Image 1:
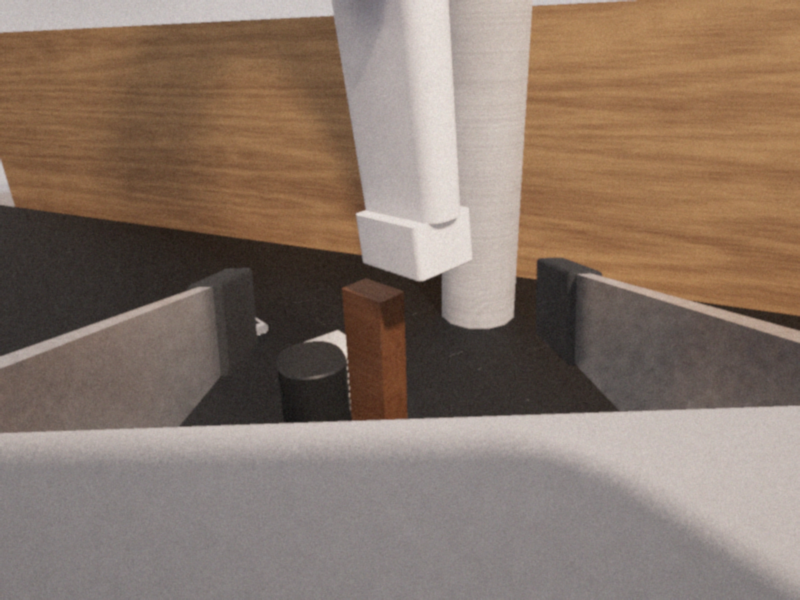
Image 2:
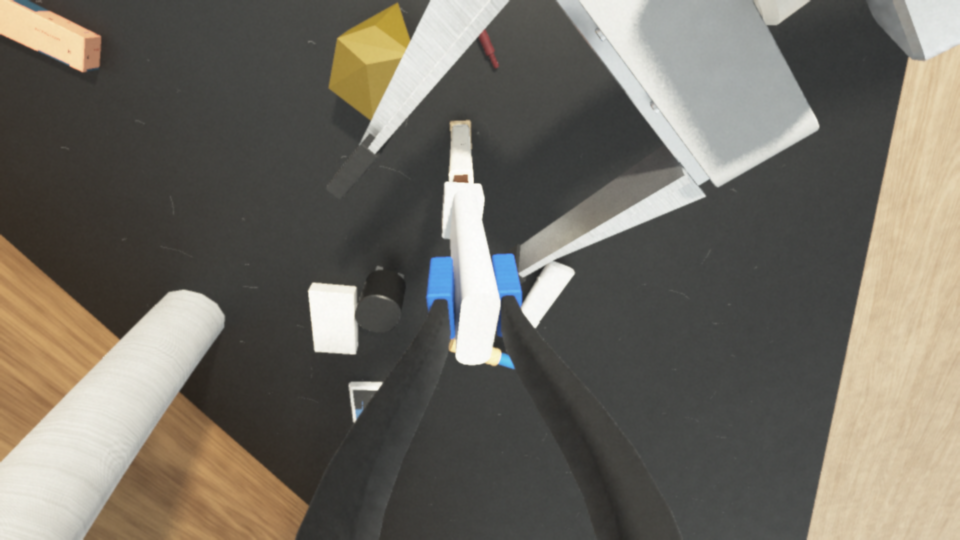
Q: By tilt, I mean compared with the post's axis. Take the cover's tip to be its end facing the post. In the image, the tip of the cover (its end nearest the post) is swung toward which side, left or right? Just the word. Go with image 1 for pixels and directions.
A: right
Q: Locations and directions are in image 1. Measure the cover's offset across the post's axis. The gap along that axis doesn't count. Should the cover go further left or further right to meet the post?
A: left
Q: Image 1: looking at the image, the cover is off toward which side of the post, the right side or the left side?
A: the right side
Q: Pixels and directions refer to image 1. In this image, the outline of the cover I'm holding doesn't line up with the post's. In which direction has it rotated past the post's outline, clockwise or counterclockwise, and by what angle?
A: Clockwise, 8°.
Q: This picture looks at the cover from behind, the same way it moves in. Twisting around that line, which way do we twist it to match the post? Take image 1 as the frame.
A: Counterclockwise.
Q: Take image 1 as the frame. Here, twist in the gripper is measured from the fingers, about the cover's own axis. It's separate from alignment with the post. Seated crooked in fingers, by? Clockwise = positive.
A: +8°
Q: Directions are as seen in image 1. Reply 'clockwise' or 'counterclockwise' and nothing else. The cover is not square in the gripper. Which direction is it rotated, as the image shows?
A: clockwise
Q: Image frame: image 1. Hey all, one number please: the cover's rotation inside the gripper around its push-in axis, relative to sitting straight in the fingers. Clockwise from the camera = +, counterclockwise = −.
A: 8°
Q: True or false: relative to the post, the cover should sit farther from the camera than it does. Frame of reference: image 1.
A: True
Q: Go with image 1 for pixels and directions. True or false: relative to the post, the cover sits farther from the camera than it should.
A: False
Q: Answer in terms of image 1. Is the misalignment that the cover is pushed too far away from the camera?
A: No
